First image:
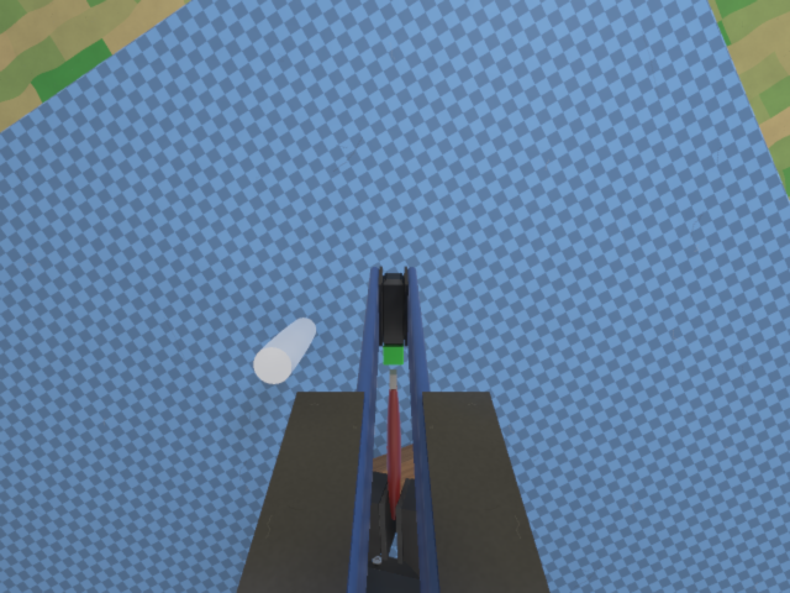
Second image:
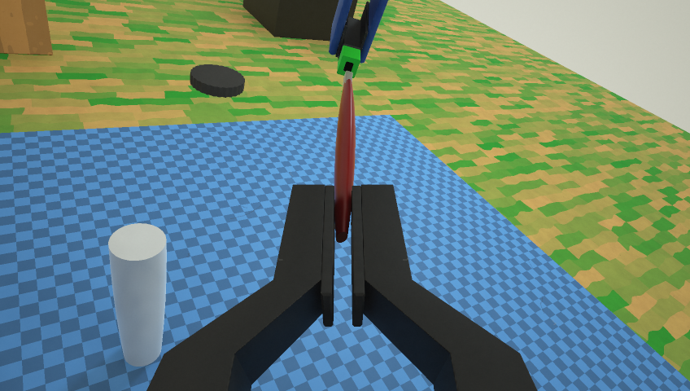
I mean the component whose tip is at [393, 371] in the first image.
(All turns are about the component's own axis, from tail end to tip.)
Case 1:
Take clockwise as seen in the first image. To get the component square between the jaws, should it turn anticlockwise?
No
